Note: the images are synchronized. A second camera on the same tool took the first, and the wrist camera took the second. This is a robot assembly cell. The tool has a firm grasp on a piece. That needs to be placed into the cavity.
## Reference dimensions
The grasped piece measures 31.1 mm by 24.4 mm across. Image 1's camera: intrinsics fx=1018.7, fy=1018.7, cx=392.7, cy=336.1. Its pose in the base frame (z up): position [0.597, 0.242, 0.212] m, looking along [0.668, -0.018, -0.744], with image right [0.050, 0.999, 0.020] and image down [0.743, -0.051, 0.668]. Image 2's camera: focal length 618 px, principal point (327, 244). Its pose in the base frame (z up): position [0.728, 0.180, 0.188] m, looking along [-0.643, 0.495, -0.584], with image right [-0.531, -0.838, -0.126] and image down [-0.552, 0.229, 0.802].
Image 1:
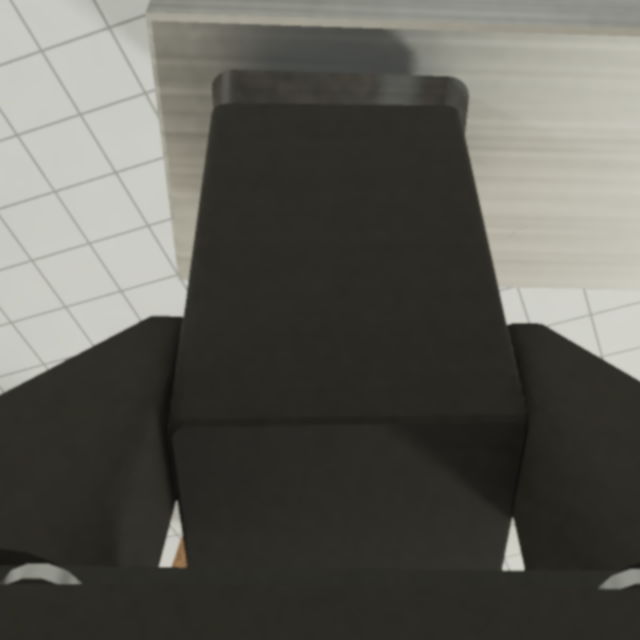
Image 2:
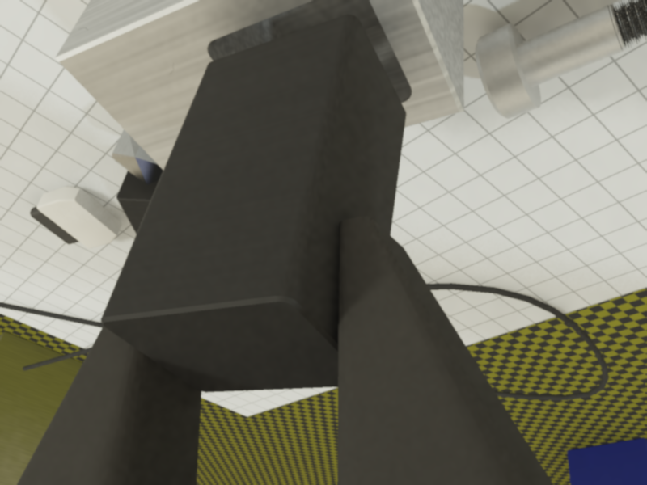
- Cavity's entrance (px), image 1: (340, 162)
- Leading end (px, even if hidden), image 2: (307, 90)
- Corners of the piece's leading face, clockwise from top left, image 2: (207, 64), (354, 12), (406, 115), (272, 149)
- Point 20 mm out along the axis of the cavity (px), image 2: (294, 146)
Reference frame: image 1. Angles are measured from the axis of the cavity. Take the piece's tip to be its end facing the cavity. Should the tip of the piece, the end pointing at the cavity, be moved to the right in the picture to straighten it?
Yes
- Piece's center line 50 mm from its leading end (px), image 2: (243, 328)
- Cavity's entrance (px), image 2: (310, 72)
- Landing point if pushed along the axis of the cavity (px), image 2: (312, 71)
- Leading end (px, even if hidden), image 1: (336, 185)
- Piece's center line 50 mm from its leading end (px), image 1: (347, 478)
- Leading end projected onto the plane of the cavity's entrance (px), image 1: (337, 162)
